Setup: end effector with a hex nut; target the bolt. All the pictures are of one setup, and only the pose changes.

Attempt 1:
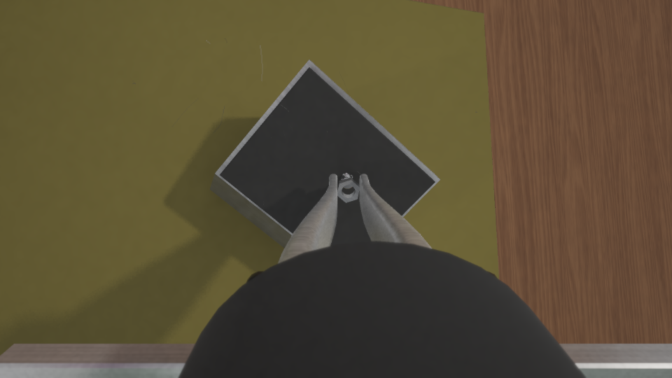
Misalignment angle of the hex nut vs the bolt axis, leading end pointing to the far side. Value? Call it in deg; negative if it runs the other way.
0
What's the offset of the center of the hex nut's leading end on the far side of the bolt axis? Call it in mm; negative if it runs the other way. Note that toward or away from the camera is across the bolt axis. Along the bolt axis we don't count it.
0
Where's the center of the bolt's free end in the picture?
(347, 183)
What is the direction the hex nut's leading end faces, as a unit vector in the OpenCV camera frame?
[0.00, -0.28, 0.96]
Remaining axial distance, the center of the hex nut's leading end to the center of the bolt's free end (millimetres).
8 mm

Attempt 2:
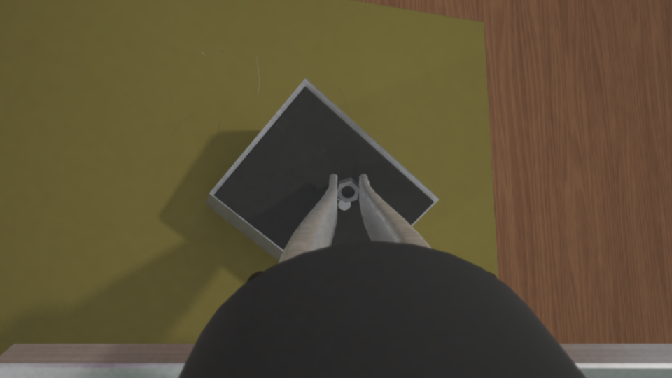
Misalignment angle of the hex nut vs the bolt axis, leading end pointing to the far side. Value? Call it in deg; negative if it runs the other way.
-5
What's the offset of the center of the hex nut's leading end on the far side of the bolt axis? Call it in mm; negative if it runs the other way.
-9
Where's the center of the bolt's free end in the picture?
(344, 204)
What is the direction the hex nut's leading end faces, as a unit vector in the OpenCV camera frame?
[0.06, -0.37, 0.93]
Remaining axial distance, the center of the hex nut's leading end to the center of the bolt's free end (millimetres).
1 mm

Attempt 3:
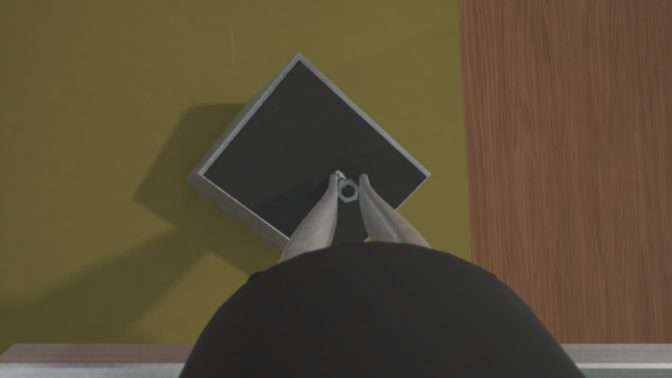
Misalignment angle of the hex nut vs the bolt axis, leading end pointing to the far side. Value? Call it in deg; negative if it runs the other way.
+9
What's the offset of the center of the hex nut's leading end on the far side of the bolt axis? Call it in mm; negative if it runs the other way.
+3
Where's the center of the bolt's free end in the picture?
(341, 182)
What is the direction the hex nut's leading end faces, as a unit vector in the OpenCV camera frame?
[0.05, -0.26, 0.96]
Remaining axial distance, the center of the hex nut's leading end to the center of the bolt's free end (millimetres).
3 mm

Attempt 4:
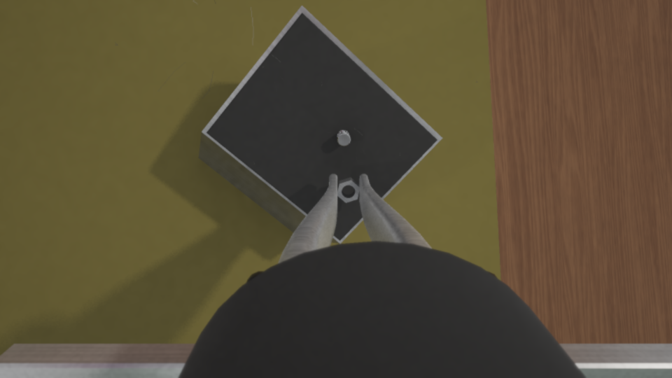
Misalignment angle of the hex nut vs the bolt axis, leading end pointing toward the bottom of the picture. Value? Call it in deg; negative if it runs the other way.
0
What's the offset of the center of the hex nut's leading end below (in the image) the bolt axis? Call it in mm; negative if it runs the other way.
+23
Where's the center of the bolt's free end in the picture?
(344, 139)
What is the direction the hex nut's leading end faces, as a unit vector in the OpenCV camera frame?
[-0.01, -0.30, 0.95]
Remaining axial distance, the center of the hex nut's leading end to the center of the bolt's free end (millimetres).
Unclear when looking along the axis: about 0 to 9 mm. A look from the side would settle it.
